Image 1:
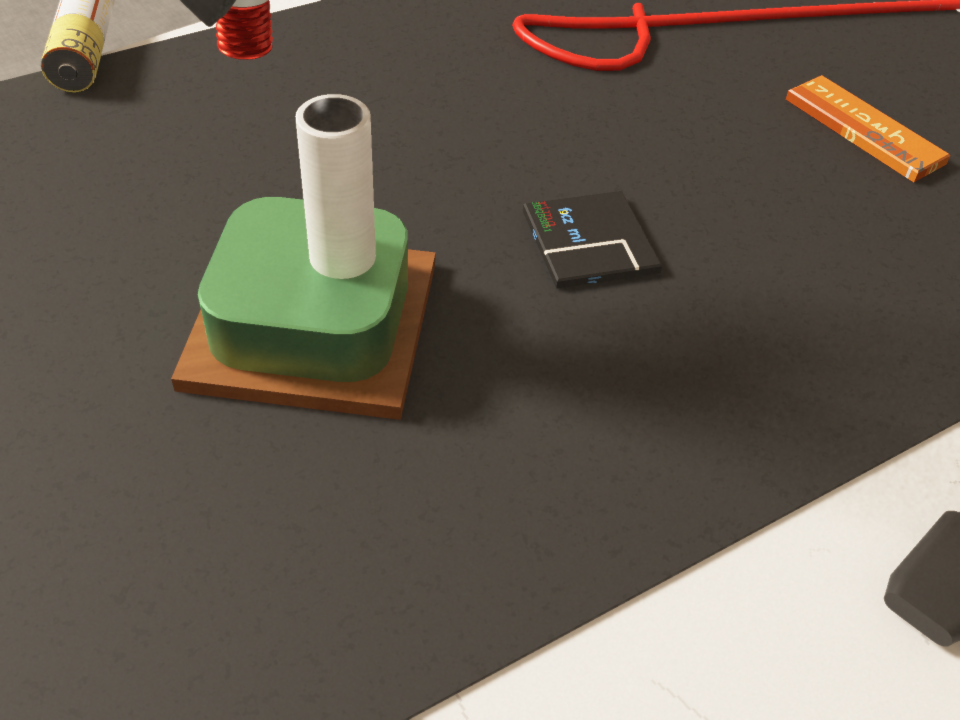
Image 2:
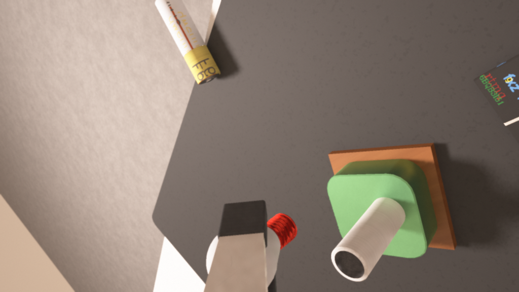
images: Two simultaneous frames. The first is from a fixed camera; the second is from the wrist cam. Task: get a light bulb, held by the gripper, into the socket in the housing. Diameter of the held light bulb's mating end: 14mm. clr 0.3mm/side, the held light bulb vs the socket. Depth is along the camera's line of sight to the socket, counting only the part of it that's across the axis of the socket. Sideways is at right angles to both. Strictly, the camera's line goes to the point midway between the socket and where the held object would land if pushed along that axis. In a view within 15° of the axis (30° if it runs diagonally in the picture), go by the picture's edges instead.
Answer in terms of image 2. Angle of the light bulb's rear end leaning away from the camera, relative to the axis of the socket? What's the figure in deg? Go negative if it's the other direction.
-5
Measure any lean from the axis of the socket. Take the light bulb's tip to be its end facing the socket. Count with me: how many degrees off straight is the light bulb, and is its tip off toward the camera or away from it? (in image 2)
5 degrees, away from the camera.
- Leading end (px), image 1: (245, 47)
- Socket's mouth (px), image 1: (333, 114)
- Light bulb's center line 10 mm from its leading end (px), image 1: (242, 9)
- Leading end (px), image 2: (285, 226)
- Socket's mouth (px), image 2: (349, 264)
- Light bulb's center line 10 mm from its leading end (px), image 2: (273, 236)
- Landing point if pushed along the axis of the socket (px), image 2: (289, 222)
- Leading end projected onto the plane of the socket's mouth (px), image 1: (246, 59)
